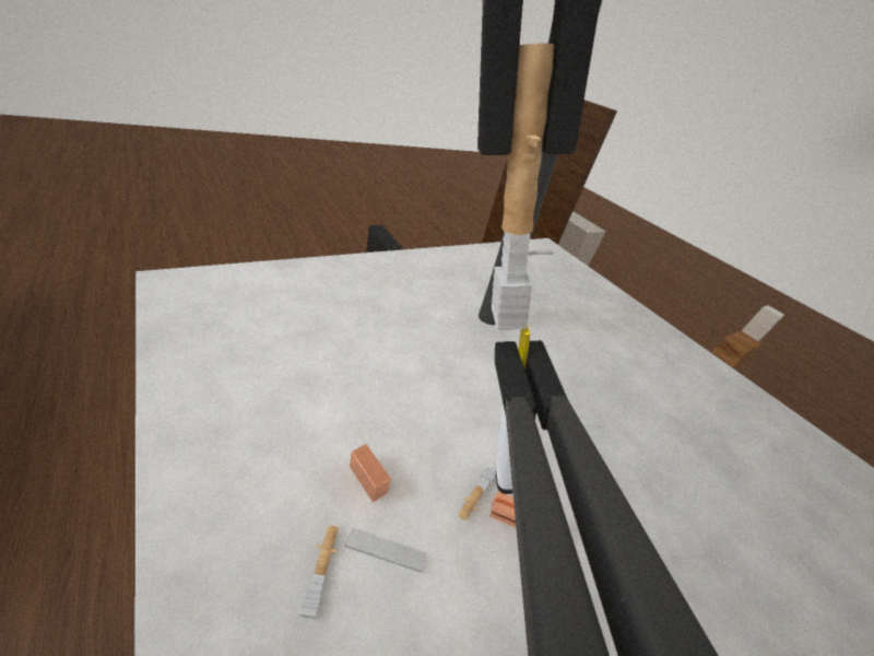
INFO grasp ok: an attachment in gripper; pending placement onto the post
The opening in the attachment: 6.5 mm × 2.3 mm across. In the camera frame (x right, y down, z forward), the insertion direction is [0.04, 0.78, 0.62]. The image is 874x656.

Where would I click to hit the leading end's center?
[508, 318]
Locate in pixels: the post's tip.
[525, 327]
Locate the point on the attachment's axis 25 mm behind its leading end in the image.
[515, 243]
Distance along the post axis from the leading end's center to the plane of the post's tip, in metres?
0.0009 m
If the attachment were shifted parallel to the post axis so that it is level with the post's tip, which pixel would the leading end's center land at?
[508, 320]
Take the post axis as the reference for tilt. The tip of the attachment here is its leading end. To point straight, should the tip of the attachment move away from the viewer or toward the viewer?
away
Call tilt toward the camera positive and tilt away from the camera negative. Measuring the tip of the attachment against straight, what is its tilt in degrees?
+5.9°
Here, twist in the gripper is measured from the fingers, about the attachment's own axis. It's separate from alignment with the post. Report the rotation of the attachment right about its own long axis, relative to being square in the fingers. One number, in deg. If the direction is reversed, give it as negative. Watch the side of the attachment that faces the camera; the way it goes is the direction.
0.0
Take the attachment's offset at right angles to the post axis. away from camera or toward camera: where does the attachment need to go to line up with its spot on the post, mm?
toward camera, 2.4 mm
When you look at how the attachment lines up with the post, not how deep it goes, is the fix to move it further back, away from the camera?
No
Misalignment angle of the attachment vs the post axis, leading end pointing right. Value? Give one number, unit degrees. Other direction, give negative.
-0.2
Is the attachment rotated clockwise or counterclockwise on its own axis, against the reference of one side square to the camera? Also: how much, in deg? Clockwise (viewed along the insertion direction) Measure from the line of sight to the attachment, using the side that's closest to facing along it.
12.4 deg counterclockwise
